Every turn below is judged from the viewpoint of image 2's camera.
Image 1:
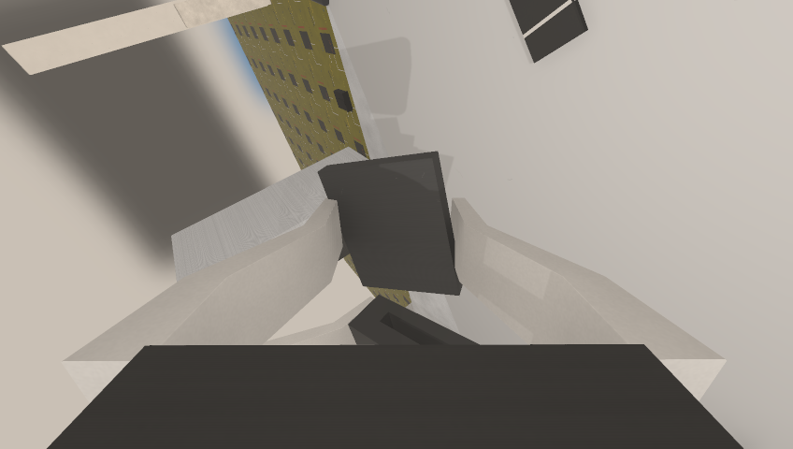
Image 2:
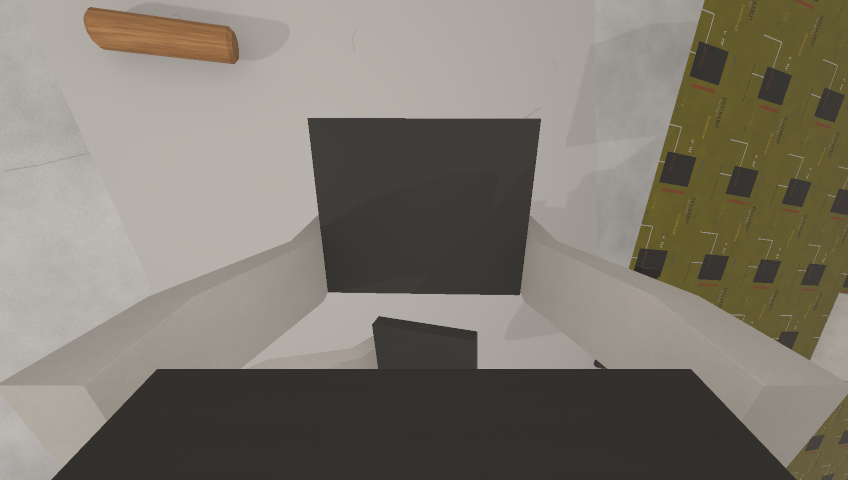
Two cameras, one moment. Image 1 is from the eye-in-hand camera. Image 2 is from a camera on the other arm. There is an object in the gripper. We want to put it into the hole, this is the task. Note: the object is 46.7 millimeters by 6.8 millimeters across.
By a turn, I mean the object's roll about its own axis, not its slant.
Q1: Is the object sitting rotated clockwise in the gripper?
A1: No
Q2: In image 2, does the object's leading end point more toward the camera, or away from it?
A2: Toward
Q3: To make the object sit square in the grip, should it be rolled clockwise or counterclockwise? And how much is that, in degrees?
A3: Clockwise, 23°
